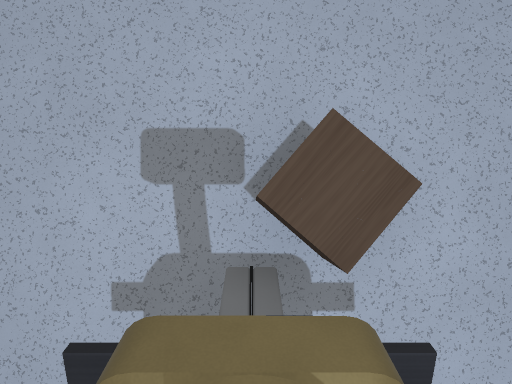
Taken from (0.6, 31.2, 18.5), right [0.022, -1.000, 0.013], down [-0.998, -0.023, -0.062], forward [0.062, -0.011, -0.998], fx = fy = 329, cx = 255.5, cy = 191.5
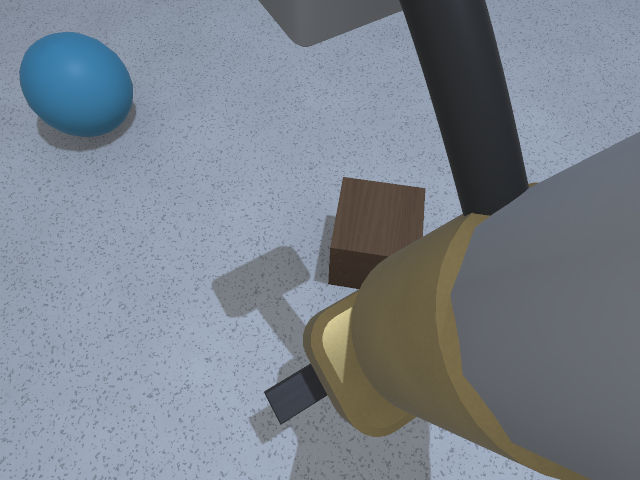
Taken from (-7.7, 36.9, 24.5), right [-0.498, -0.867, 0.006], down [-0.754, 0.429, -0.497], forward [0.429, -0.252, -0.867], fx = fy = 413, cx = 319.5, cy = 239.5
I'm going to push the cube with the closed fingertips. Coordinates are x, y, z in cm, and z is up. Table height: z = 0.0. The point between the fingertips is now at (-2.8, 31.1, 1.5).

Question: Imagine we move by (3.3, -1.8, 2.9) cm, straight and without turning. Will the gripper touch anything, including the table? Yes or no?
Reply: Yes
